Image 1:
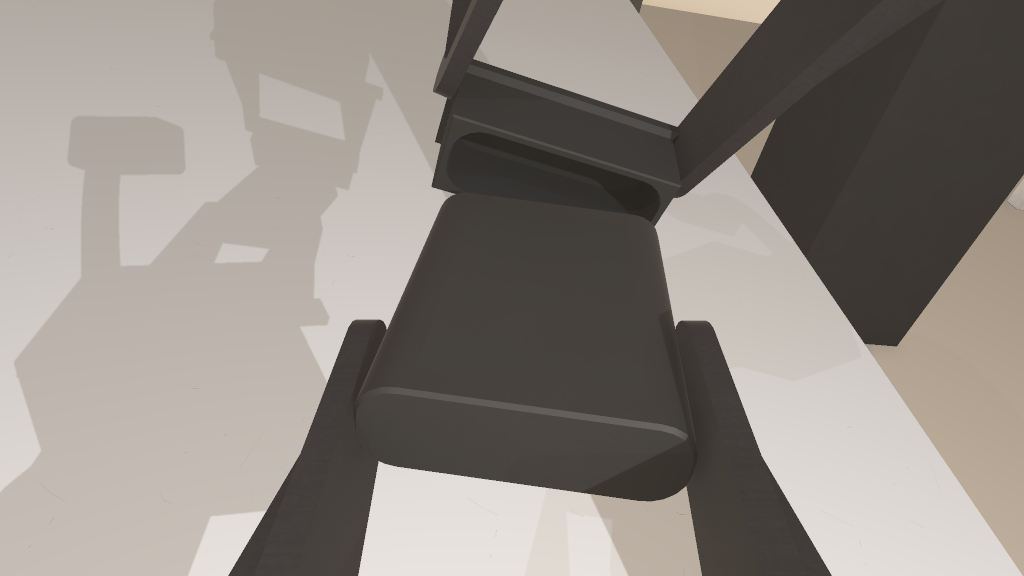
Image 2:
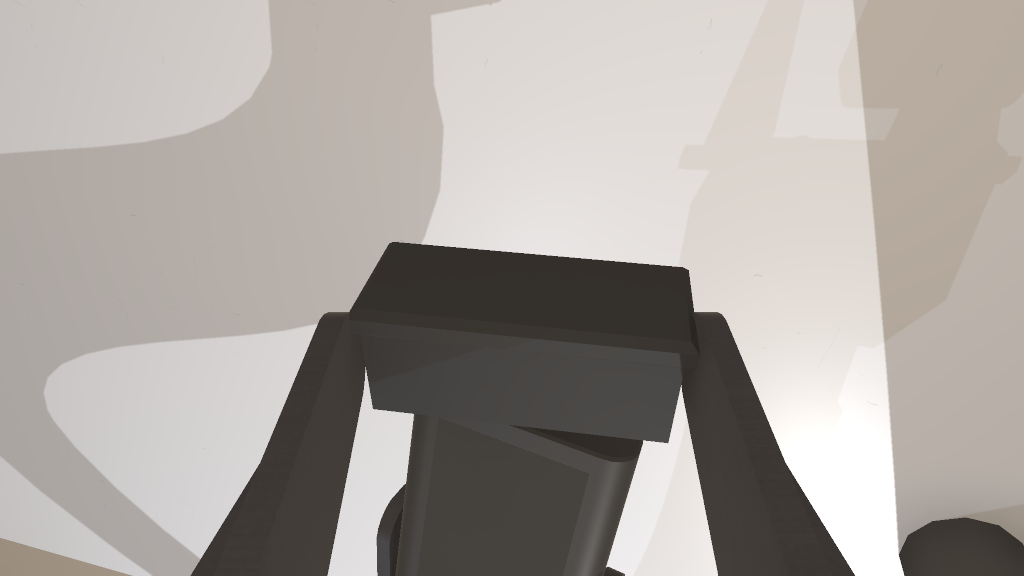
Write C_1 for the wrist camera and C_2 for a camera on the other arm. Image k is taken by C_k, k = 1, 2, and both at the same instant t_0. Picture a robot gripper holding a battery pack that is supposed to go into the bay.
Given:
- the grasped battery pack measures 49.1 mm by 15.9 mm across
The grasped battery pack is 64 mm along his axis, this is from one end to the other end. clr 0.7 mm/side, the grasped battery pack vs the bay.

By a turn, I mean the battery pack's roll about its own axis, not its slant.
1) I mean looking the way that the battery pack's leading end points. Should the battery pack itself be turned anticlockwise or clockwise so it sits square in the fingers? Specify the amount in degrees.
anticlockwise, 6 degrees

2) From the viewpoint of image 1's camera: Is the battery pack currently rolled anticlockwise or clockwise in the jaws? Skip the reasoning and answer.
clockwise

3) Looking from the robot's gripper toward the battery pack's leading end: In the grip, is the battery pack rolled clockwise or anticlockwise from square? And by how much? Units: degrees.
clockwise, 6 degrees

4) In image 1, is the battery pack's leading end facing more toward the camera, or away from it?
away
